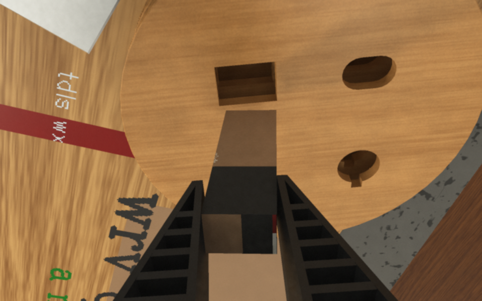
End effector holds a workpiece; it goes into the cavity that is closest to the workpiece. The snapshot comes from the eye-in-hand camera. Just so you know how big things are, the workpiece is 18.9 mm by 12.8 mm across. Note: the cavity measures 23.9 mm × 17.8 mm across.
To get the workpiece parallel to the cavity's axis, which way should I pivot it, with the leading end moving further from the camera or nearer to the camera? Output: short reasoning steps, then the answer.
If it were straight, the workpiece would be seen about 36° from end-on
It's seen about 25° from end-on
Its tail end leans 36 - 25 = 11° nearer to the camera, so its leading end points further from the camera
Answer: Nearer
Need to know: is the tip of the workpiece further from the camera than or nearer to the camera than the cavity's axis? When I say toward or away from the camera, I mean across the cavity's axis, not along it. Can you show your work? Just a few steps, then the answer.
Leading end at x=251, y=125, cavity at x=246, y=84
Gap along the axis ≈ 16.1 mm
Pushed straight in, it lands at x=248, y=102
Its miss has a component of 18.5 px further from the camera
Scale that way ≈ 2.13 px/mm
Offset = 18.5 / 2.13 = 8.7 mm
Answer: Further
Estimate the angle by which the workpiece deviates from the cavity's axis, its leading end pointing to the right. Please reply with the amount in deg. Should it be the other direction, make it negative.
5
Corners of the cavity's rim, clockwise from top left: x=214, y=67, x=275, y=61, x=277, y=100, x=219, y=106
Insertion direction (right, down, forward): [-0.05, -0.62, 0.78]
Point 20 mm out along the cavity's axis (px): x=249, y=112
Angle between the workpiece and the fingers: 12 deg
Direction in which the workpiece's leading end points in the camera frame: [0.07, -0.47, 0.88]
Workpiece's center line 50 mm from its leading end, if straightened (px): x=263, y=223
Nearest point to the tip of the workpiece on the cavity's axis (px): x=249, y=106
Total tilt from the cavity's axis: 12 deg
